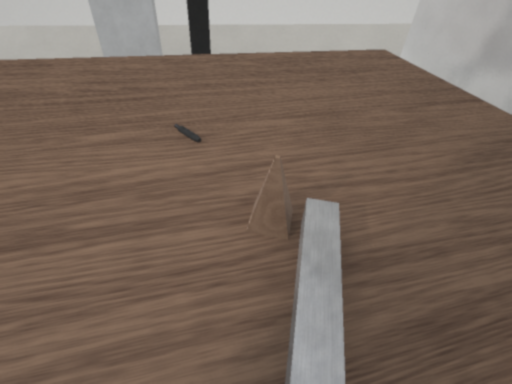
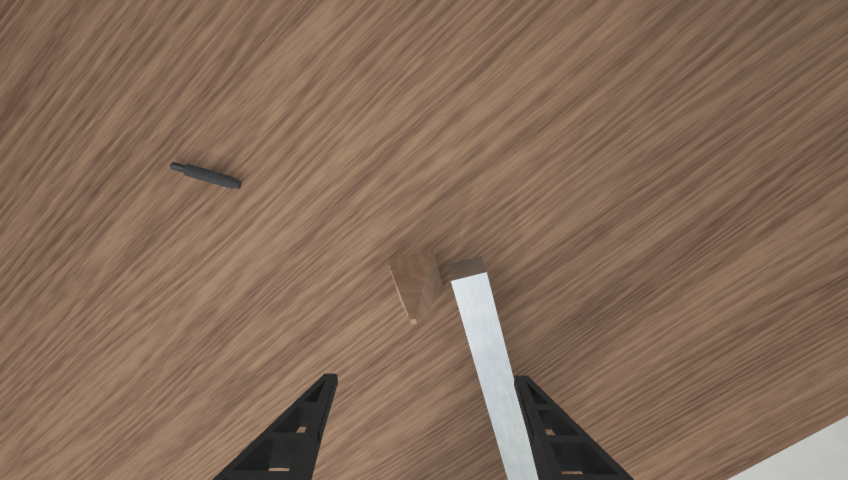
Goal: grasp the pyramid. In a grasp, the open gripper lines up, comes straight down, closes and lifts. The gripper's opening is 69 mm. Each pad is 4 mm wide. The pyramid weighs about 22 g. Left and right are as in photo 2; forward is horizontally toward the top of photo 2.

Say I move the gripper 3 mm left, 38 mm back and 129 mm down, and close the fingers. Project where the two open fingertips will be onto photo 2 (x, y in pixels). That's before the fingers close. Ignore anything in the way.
(373, 304) and (472, 304)

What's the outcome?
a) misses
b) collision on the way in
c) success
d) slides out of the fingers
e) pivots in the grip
c

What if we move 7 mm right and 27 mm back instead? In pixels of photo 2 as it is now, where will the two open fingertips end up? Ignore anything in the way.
(360, 432) and (527, 433)

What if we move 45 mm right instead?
(453, 379) and (630, 380)

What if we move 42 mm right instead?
(444, 379) and (621, 380)

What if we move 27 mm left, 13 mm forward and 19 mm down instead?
(280, 323) and (443, 324)

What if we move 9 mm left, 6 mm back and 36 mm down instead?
(334, 339) and (480, 340)

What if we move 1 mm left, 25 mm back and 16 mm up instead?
(332, 459) and (515, 461)

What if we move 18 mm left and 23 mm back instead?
(296, 423) and (464, 425)
